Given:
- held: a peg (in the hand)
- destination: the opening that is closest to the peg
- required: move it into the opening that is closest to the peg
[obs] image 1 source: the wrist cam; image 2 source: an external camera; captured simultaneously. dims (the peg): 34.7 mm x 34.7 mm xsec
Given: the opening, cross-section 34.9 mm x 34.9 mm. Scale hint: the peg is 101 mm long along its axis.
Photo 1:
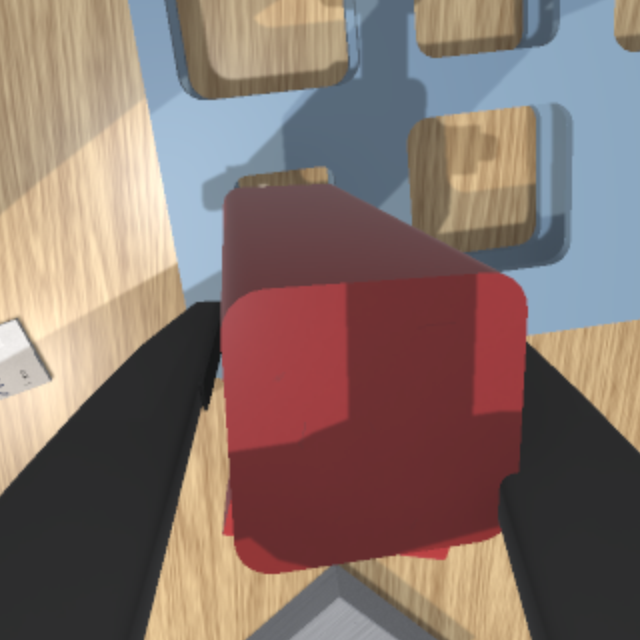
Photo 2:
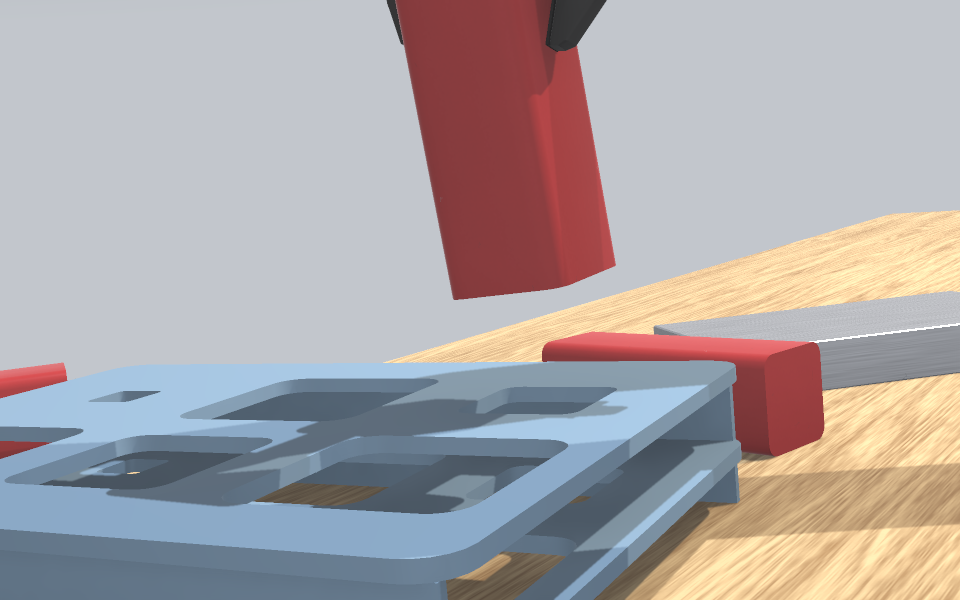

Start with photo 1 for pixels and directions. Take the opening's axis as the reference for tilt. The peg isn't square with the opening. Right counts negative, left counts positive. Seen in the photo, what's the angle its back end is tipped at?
-4°
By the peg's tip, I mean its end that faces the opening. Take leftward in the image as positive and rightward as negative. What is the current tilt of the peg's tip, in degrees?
4°
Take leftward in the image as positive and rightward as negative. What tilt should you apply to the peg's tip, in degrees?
-4°
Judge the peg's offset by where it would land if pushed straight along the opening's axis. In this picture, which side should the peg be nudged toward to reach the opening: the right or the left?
It should be nudged toward the right.
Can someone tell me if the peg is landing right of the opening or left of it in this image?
It's landing left of it.
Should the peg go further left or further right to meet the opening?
right
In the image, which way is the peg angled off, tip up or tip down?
Tip down
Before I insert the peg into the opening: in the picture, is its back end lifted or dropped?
Lifted
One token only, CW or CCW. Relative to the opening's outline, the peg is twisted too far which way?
CW
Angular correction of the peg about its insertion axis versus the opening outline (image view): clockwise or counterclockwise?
counterclockwise
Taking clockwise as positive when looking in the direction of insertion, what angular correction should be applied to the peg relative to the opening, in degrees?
-5°
